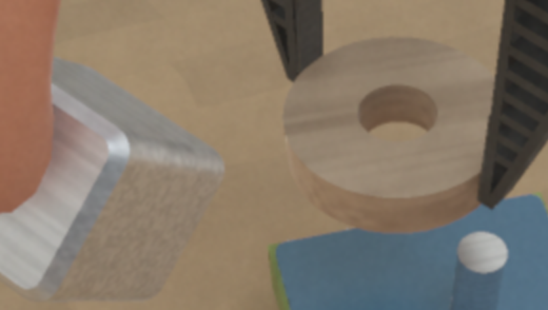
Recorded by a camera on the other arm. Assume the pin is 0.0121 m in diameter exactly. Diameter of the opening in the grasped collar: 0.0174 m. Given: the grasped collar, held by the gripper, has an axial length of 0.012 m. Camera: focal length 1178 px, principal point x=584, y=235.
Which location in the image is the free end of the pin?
x=482, y=252
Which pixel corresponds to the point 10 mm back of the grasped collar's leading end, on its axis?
x=397, y=119
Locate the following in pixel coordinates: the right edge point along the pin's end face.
x=507, y=254
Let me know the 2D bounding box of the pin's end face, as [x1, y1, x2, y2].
[457, 232, 507, 272]
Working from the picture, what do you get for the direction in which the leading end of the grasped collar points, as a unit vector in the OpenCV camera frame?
[-0.10, 0.62, 0.78]
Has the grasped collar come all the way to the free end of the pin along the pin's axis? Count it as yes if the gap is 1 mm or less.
no
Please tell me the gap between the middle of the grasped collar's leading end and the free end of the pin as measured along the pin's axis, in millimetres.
25 mm
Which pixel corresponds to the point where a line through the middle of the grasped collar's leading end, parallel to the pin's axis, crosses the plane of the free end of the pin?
x=394, y=216
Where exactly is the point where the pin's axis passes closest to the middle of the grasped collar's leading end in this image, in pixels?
x=492, y=187
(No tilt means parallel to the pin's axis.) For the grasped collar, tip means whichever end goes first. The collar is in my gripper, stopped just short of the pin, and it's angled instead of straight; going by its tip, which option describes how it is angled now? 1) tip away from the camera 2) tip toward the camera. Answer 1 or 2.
2
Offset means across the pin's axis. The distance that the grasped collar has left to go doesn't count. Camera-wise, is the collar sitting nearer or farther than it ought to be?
farther
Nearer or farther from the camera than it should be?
farther
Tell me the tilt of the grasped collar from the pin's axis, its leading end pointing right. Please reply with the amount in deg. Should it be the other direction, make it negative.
3
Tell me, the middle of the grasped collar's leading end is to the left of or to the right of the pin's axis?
left
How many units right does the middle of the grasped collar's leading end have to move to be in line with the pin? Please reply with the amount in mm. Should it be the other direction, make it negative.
22
